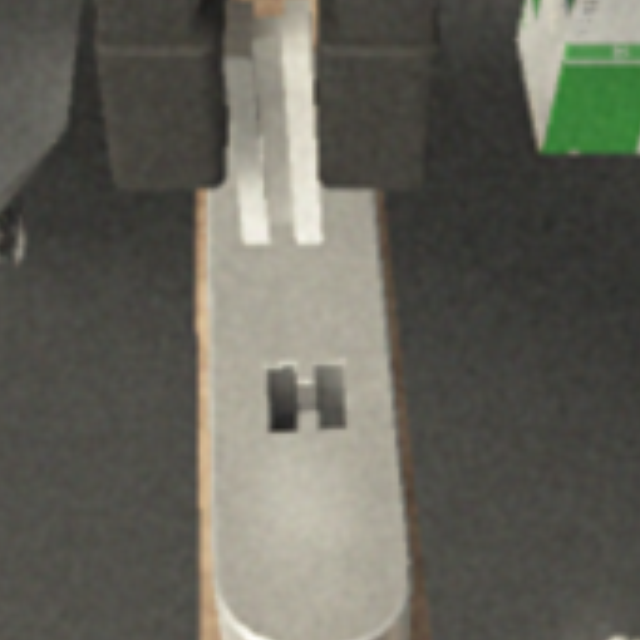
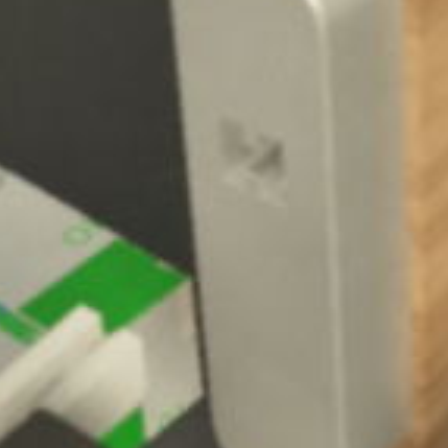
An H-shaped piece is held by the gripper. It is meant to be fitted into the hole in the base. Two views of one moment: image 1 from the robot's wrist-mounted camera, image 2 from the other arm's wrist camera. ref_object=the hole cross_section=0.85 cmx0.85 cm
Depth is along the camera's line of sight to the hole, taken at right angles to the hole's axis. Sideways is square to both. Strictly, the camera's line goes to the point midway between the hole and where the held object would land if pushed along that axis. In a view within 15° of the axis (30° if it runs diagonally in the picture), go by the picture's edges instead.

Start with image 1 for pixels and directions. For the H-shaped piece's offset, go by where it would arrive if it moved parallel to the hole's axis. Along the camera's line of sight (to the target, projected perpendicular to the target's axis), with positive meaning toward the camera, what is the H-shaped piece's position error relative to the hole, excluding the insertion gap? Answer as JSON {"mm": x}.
{"mm": -7.0}
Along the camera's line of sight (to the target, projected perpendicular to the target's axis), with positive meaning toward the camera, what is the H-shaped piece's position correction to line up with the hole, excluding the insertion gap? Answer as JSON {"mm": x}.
{"mm": 7.0}
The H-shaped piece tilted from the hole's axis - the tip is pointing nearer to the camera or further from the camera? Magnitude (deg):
1 degree nearer
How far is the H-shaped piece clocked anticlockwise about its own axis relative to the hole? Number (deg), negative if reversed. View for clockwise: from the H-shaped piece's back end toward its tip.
-3
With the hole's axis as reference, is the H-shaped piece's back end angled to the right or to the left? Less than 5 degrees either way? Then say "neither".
neither
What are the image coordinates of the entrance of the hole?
[307, 396]
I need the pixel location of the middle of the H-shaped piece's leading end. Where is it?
[283, 213]
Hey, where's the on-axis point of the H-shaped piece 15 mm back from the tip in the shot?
[274, 110]
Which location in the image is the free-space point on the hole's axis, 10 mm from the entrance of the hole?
[304, 343]
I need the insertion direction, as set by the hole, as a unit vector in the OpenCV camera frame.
[0.03, 0.66, 0.75]
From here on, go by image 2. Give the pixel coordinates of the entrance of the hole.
[250, 161]
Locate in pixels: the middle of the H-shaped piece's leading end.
[113, 349]
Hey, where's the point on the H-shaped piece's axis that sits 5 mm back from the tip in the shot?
[77, 382]
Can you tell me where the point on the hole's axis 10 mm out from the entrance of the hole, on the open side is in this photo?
[187, 214]
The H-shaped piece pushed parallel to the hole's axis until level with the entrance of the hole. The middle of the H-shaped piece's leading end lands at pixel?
[264, 216]
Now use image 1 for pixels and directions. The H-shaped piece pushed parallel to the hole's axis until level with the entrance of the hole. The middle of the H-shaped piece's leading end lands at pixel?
[291, 344]
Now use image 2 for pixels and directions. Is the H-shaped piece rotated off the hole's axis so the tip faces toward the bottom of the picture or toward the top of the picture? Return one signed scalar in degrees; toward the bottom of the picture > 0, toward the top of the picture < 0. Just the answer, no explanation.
-1
